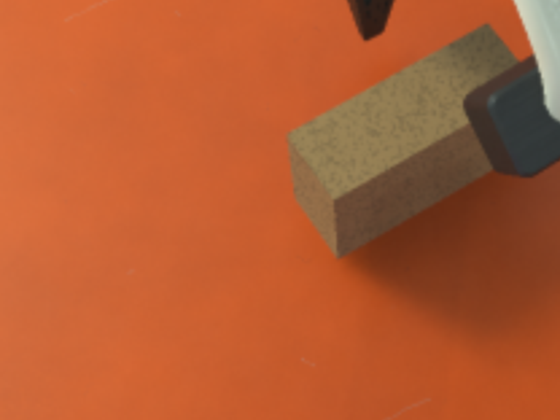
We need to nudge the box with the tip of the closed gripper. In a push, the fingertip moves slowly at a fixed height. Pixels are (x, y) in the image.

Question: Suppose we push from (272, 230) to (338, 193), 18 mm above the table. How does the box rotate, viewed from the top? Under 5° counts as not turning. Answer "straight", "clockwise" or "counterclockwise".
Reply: straight
